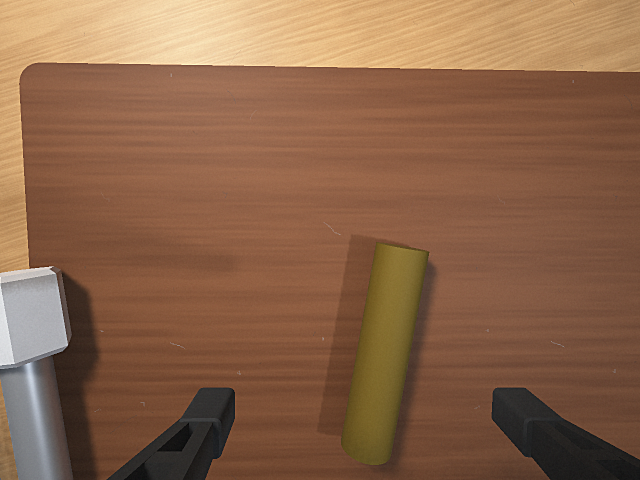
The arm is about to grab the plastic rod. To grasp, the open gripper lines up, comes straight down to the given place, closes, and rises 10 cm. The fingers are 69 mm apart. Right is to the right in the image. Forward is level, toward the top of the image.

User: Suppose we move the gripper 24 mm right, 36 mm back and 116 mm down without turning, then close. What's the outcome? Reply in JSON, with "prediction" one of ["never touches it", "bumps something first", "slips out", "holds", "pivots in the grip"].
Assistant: {"prediction": "holds"}
